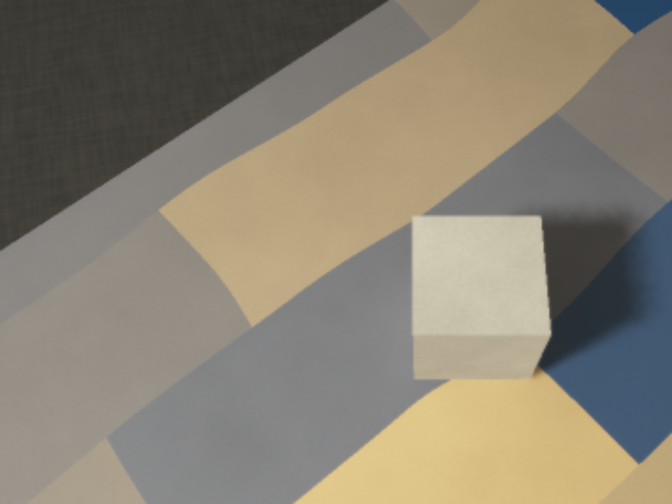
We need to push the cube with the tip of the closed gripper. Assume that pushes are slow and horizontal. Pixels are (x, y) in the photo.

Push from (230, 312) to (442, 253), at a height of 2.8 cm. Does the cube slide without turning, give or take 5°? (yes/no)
no
